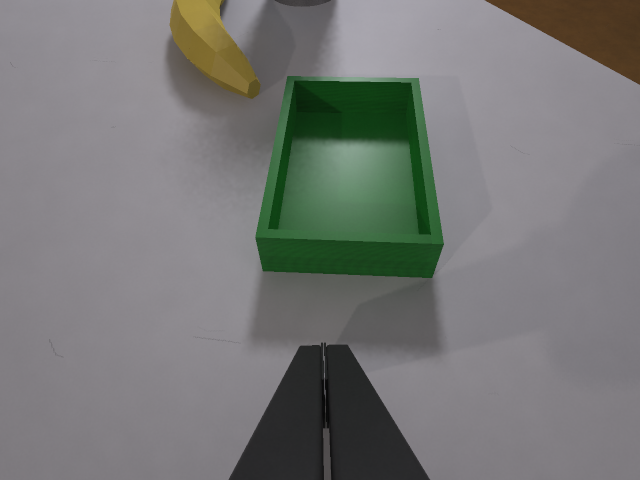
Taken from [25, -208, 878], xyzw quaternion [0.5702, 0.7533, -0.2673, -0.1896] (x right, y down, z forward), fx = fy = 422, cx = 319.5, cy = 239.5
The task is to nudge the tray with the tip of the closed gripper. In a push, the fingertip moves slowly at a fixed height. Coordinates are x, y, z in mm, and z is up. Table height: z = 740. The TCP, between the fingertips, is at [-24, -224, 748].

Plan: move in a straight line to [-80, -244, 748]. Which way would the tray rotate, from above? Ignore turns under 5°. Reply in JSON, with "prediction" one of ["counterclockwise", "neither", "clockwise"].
{"prediction": "clockwise"}
